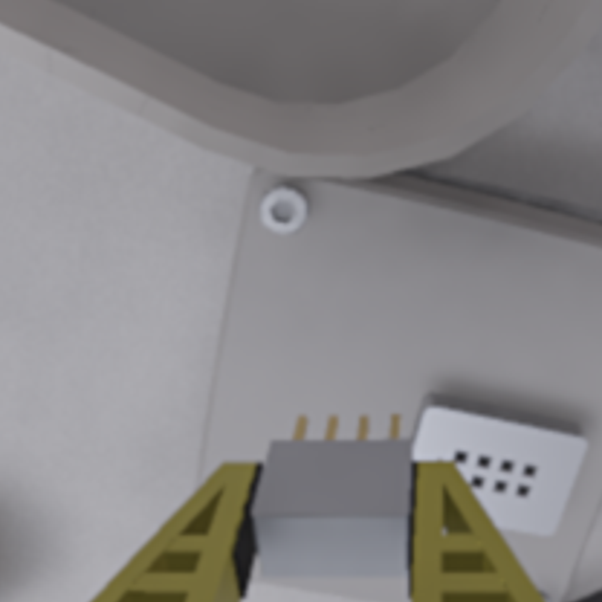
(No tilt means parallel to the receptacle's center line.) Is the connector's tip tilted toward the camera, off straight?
Yes.
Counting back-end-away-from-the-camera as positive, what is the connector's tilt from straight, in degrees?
4.2 degrees
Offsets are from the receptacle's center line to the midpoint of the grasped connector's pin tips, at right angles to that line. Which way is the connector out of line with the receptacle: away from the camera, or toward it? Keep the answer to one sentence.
It is out of line toward the camera.
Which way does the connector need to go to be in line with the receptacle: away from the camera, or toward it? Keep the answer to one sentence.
It needs to go away from the camera.
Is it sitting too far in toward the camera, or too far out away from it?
Too far in toward the camera
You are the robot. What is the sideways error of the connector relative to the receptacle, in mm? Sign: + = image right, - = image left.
-17.4 mm
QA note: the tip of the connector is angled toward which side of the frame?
Right
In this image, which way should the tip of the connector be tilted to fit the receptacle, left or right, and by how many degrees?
Left, 4.6 degrees
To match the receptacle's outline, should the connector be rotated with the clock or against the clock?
with
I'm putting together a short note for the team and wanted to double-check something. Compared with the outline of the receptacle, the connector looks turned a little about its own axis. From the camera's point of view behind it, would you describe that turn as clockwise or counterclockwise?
Counterclockwise
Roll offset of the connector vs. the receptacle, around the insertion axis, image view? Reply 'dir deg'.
ccw 15.5
